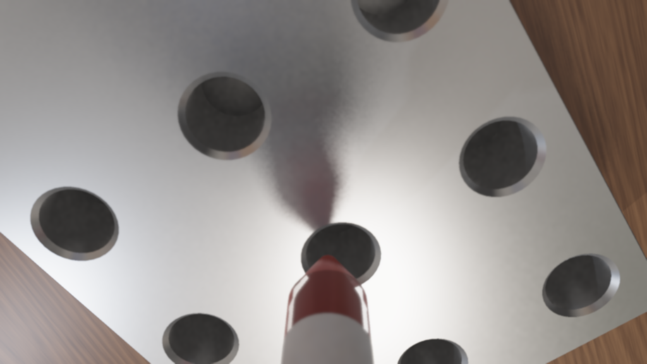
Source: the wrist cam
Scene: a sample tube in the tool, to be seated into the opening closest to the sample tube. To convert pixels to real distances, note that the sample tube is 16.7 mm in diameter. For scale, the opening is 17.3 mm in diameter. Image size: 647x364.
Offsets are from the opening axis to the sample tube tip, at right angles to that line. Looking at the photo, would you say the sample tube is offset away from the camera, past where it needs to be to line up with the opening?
No
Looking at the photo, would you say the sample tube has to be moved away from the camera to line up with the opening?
Yes
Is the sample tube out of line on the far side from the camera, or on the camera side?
On the camera side, 3.4 mm.
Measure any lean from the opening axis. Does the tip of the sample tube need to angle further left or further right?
Further left
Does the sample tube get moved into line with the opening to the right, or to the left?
right
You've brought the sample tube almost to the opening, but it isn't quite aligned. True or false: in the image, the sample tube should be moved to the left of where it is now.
False
